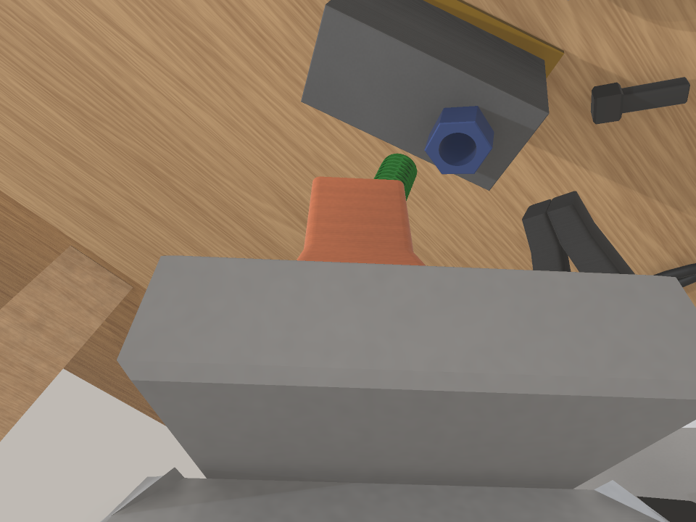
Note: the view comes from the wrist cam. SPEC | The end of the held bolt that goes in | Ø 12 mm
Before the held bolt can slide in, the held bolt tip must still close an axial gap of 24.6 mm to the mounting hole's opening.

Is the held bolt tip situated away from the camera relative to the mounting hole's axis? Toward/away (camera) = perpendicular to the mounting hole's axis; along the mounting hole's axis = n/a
No
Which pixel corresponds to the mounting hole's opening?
(457, 149)
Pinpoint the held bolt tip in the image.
(399, 169)
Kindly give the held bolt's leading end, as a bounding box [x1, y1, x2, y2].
[381, 153, 416, 184]
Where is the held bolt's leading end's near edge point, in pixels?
(402, 153)
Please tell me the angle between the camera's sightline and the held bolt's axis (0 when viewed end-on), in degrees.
35°
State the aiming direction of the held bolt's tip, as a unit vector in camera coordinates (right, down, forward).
[0.32, -0.69, 0.65]
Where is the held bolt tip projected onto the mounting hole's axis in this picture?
(449, 188)
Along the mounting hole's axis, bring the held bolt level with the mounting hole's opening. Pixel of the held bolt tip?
(413, 132)
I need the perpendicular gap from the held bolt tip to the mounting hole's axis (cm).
1.72 cm
